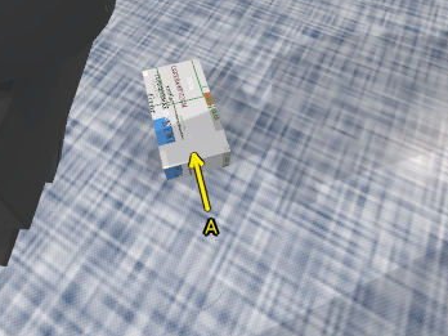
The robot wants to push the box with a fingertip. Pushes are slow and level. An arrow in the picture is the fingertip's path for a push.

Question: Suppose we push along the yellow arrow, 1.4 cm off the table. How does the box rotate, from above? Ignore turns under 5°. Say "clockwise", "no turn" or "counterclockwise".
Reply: no turn

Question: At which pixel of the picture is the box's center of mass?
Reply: (184, 116)

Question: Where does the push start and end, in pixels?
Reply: From (207, 209) to (193, 154)
